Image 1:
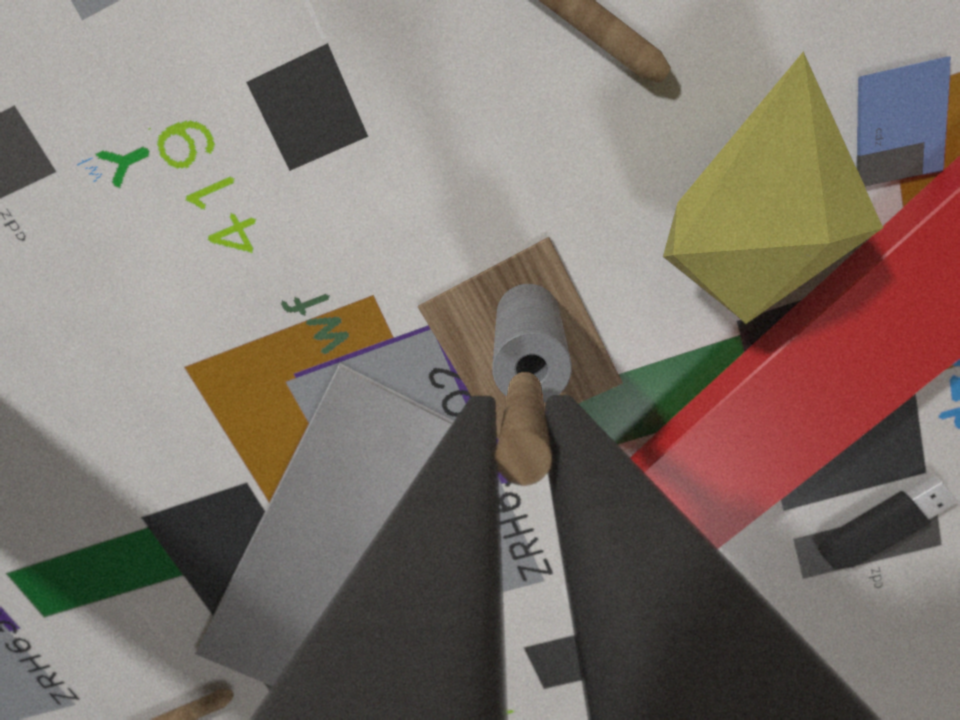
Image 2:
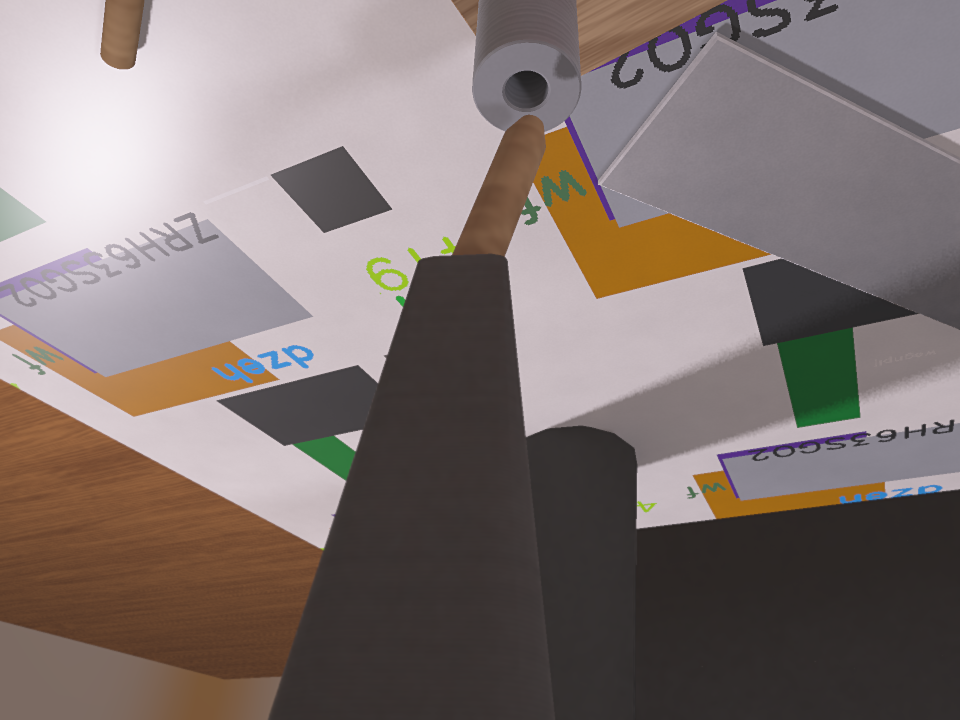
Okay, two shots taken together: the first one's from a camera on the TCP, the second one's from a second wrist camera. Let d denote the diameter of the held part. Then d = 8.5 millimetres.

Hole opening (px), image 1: (531, 369)
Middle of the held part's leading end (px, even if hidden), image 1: (525, 385)
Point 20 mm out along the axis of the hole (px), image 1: (534, 403)
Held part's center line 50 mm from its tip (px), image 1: (523, 434)
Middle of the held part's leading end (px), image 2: (531, 125)
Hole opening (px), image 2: (526, 91)
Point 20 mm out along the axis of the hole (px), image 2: (525, 159)
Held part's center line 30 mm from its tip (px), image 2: (485, 239)
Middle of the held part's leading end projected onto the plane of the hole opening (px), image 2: (531, 99)
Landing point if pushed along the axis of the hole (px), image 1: (524, 372)
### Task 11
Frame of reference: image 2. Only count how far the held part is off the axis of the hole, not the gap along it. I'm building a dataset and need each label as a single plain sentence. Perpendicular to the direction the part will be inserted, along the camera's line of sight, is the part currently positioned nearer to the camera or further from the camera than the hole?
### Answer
It is positioned further from the camera.
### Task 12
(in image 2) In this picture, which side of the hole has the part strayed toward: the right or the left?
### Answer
It has strayed toward the right.
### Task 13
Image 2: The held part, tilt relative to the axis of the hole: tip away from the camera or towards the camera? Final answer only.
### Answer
Towards
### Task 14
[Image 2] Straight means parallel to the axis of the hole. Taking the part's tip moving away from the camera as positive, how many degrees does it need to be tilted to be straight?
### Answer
2°
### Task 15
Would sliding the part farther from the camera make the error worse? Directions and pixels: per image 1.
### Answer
Yes
